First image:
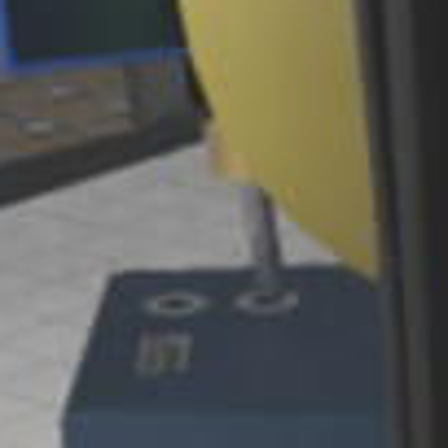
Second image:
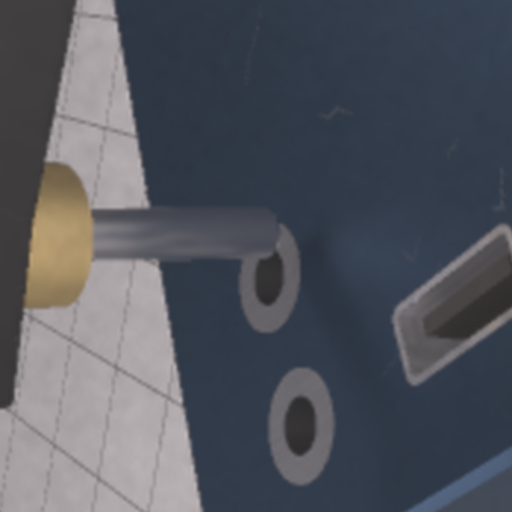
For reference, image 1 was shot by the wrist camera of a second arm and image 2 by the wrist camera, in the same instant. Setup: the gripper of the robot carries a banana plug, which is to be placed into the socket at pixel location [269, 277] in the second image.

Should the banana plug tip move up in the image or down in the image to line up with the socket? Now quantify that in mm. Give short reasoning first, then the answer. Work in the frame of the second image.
Tip at [270, 232], socket at [269, 277]
Gap along the axis ≈ 2.1 mm
Pushed straight in, it lands at [295, 235]
Its miss has a component of 44.3 px up in the image
Scale that way ≈ 12.63 px/mm
Offset = 44.3 / 12.63 = 3.5 mm
Final answer: Down, 3.5 mm

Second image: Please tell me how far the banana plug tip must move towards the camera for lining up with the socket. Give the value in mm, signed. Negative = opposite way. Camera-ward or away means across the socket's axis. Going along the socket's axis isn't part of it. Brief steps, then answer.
The second image: tip at [270, 232], socket at [269, 277]
The first image: tip at [274, 296], socket at [267, 301]
Let g be the gap along the axis, d the offset away from the second image's camera, and s the offset downward in the second image
s ≈ -3.5 mm
In the second image it looks 0.2 mm out along the axis: 0.86 g + 0.5 d + 0.01 s = 0.2
In the first image it looks 1.1 mm across the axis (right is positive): 0.57 d - 0.82 s = 1.1
Solving: g = 2.1 mm, d = -3.1 mm
Final answer: -3.1

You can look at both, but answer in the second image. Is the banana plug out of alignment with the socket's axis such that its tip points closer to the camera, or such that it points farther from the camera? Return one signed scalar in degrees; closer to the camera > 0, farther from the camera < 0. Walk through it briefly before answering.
If it were straight, the banana plug would be seen about 60° from end-on
It's seen about 58° from end-on
Its rear end leans 60 - 58 = 2° closer to the camera, so its tip points farther from the camera
Final answer: -2
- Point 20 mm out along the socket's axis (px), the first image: [259, 162]
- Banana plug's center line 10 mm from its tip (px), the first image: [262, 227]
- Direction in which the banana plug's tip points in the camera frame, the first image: [0.16, 0.93, 0.34]
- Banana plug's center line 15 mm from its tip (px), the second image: [95, 234]
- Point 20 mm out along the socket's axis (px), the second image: [37, 252]
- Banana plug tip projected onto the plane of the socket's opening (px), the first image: [275, 311]

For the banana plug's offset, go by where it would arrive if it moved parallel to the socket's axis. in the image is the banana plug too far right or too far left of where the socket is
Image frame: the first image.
too far right

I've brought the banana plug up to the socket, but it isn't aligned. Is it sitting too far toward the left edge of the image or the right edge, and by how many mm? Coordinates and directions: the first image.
The right edge, 1.1 mm

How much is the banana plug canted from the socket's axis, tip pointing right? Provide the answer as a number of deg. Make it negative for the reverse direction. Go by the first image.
7

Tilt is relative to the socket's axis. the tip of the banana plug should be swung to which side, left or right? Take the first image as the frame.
left

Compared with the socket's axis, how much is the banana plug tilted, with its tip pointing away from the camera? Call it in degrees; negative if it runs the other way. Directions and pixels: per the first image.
-2
